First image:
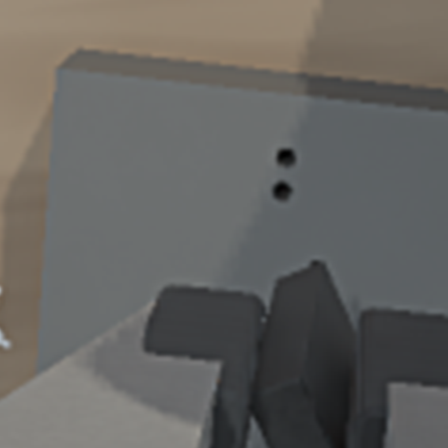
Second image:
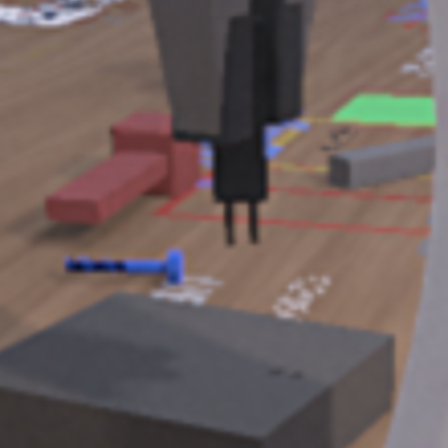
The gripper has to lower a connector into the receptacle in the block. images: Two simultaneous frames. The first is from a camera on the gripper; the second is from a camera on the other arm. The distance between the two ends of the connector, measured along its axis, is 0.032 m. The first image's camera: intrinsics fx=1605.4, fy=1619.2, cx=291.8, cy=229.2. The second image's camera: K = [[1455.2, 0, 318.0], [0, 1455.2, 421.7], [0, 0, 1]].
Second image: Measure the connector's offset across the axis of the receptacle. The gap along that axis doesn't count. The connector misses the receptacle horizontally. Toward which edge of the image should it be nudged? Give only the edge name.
right
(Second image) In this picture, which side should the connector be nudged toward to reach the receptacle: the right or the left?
It should be nudged toward the right.
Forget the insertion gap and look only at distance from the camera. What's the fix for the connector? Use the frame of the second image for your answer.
Move it away from the camera.
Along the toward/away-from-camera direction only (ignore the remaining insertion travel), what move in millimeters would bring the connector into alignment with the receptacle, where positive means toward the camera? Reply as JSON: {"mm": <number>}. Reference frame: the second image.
{"mm": -2.5}
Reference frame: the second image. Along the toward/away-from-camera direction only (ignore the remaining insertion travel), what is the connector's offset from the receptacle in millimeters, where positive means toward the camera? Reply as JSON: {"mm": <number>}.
{"mm": 2.5}
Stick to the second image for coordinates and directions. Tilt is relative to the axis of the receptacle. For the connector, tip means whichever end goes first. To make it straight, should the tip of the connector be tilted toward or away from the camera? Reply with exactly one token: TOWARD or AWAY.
AWAY
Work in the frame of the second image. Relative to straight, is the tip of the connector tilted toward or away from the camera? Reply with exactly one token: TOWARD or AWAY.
TOWARD
